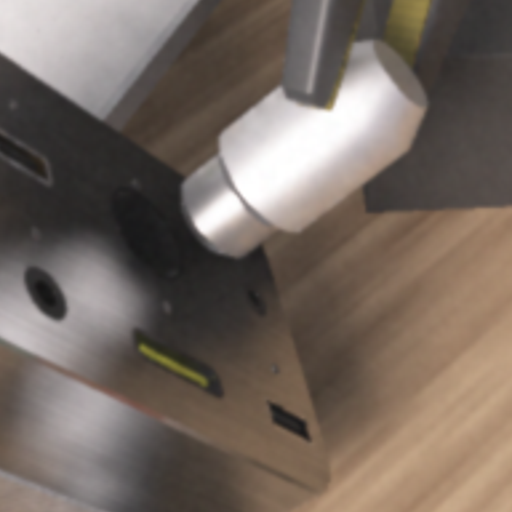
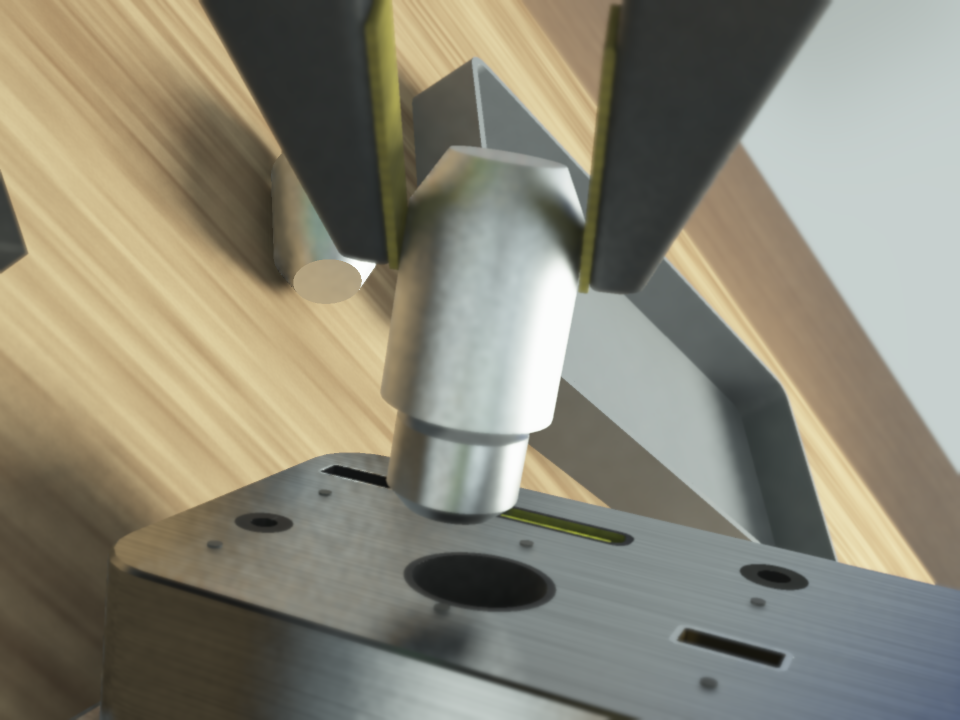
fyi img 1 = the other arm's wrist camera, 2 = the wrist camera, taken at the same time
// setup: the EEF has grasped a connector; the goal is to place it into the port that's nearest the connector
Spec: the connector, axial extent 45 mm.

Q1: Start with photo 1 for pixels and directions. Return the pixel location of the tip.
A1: x=205, y=225

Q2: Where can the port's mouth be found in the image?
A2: x=147, y=233

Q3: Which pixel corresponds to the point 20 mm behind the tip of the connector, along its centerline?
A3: x=288, y=160

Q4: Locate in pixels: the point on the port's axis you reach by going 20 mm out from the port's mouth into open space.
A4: x=235, y=174

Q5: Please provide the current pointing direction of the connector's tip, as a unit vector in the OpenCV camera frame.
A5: [-0.74, 0.57, 0.35]

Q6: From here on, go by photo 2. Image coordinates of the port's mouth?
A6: x=479, y=580

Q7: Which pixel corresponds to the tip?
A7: x=448, y=505

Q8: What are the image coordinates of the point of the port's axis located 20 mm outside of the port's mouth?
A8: x=497, y=430

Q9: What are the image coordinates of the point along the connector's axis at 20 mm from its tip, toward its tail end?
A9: x=474, y=358

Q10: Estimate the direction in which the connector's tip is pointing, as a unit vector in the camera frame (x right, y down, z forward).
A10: [-0.16, 0.95, 0.25]

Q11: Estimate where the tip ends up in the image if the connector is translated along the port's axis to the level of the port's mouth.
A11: x=442, y=567

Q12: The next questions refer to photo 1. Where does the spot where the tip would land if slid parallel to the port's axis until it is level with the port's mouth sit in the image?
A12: x=168, y=249

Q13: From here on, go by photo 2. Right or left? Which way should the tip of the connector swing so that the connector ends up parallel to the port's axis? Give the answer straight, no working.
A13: Right

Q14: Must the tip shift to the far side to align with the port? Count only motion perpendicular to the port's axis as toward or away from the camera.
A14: No

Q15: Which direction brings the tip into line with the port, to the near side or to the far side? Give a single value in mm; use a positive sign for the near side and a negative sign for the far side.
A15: 3

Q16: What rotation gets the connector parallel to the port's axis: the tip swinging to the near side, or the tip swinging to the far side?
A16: Near side
